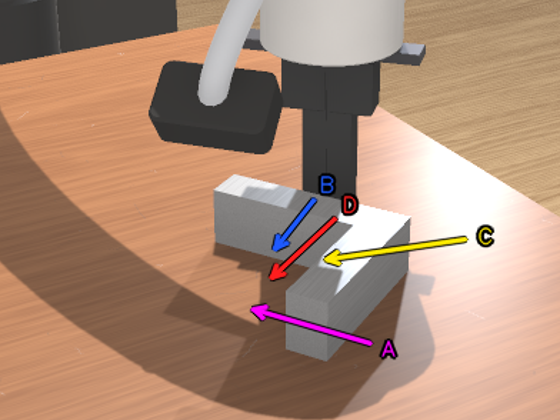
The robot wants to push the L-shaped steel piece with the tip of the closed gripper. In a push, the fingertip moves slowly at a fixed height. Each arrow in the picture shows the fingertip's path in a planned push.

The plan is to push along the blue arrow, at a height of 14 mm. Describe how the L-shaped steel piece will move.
It slides, and turns counterclockwise by about 25° (seen from above).

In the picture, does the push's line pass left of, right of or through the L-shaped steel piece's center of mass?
Left of it
